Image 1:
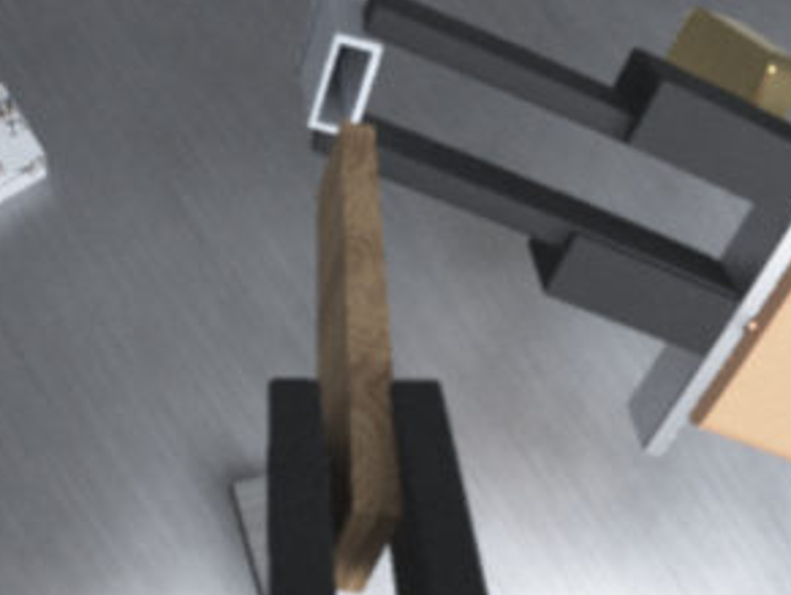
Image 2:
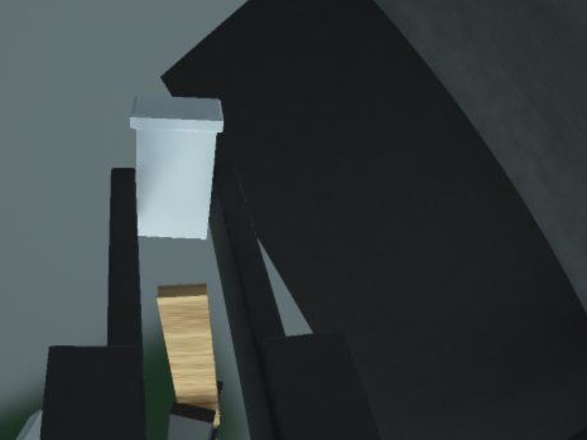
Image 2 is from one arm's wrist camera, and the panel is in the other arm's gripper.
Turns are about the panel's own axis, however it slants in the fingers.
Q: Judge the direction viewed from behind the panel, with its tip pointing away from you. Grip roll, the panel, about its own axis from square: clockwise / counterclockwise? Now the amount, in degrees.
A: 12° clockwise

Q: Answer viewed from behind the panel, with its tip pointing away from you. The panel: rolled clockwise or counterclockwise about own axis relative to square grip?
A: clockwise

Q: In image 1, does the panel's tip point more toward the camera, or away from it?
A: away

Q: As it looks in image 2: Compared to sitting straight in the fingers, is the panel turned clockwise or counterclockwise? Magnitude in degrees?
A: 12° counterclockwise
